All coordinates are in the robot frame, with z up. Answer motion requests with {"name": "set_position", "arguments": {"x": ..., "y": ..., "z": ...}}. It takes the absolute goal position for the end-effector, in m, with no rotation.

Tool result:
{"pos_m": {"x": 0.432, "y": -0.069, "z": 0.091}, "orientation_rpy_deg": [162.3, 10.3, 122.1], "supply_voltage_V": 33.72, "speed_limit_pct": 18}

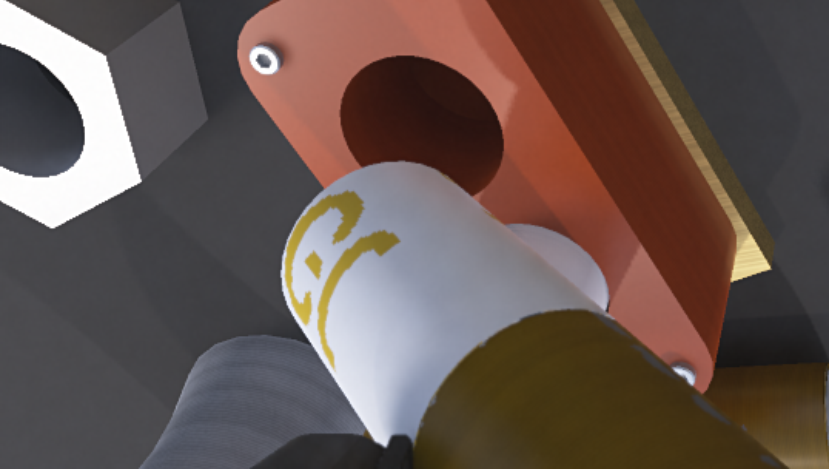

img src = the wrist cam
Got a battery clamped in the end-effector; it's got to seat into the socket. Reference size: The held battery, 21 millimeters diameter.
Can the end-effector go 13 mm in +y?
{"name": "set_position", "arguments": {"x": 0.432, "y": -0.056, "z": 0.091}}
